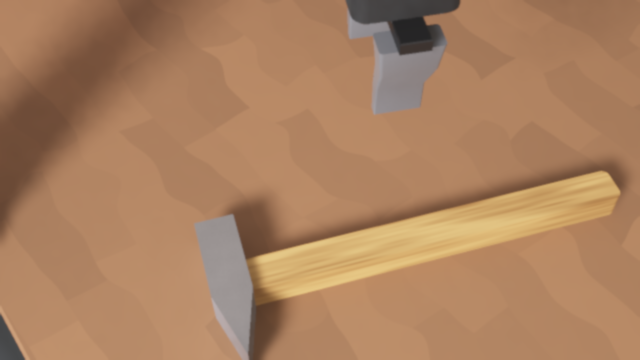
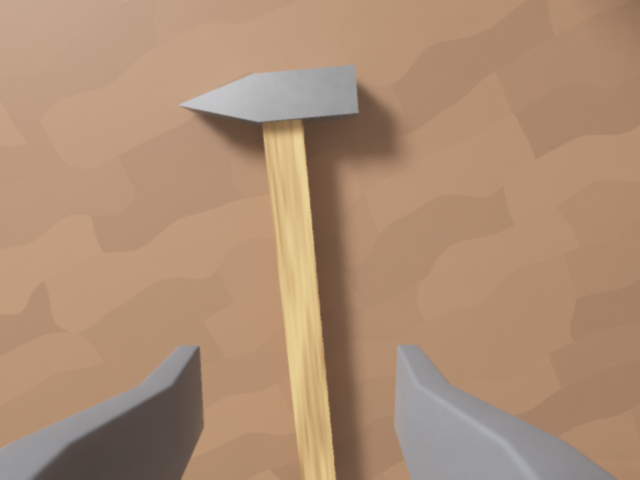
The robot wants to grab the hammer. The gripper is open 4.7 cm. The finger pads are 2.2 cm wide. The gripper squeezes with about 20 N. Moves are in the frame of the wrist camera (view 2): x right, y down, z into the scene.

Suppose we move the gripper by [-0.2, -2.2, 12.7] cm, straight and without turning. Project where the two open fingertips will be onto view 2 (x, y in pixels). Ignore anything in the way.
[266, 264] and [349, 264]

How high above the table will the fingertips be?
2.6 cm

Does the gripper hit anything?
No.

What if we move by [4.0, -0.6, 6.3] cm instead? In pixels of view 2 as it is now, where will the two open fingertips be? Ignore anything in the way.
[348, 313] and [465, 313]

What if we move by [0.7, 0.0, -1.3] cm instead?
[217, 411] and [441, 410]

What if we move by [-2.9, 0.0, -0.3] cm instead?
[74, 392] and [274, 391]

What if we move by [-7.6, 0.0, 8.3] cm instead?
[88, 319] and [193, 319]
